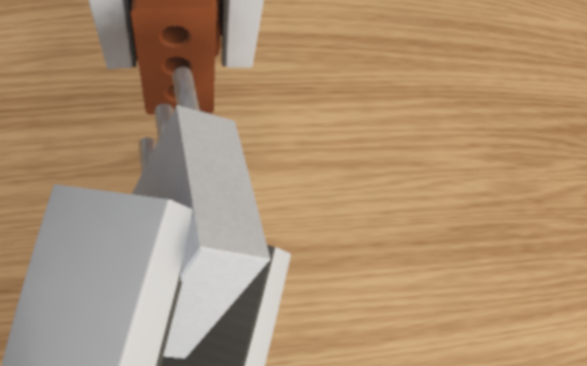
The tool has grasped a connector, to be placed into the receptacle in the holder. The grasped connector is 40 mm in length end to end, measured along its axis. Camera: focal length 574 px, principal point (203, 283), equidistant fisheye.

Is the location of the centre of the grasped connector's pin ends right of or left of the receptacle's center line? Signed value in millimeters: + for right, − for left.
-2.0
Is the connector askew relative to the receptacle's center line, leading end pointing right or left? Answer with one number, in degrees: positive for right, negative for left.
-7
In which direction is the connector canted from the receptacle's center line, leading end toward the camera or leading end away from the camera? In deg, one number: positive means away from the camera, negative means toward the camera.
15
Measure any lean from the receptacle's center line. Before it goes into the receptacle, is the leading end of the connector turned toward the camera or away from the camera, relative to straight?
away
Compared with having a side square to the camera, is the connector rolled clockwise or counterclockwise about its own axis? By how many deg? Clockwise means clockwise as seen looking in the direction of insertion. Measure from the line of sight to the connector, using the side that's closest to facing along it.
28° clockwise
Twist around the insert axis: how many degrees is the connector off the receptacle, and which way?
26°, clockwise
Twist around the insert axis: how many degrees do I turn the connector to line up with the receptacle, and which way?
26°, counterclockwise
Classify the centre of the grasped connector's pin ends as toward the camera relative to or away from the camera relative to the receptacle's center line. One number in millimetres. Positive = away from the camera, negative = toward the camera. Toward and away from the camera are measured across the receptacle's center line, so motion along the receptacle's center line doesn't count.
0.2
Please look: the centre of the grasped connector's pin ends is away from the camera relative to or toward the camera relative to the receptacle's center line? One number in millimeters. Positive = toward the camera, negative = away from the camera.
-0.2
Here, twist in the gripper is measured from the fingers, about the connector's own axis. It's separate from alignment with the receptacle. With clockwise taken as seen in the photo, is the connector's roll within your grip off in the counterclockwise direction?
Yes
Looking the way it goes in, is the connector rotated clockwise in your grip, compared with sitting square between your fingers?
No
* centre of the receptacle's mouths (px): (176, 66)
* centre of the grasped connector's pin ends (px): (163, 110)
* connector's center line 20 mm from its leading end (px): (175, 194)
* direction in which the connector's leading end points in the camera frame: [-0.13, -0.82, 0.55]
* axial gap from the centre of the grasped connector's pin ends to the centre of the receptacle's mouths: 10.1 mm
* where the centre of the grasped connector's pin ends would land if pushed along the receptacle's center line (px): (165, 66)
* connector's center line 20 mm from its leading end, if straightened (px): (159, 213)
